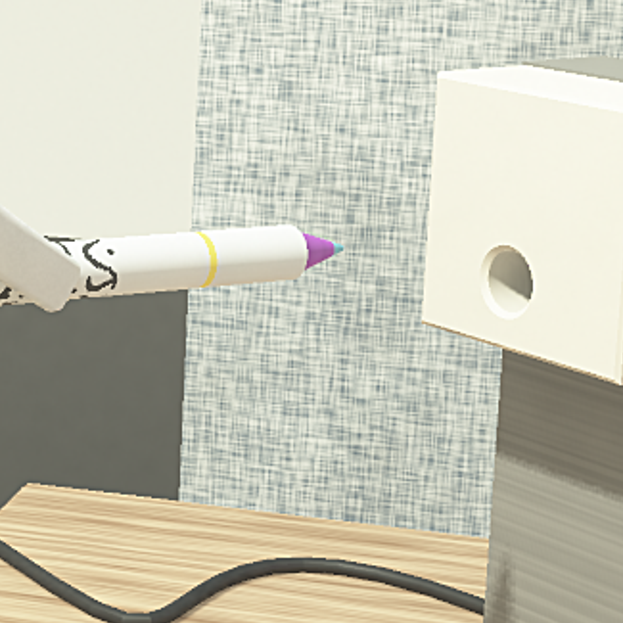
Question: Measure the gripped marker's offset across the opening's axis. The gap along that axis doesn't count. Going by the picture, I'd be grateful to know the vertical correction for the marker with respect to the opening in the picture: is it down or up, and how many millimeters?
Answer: Down, 10.9 mm

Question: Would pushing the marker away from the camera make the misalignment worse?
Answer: Yes
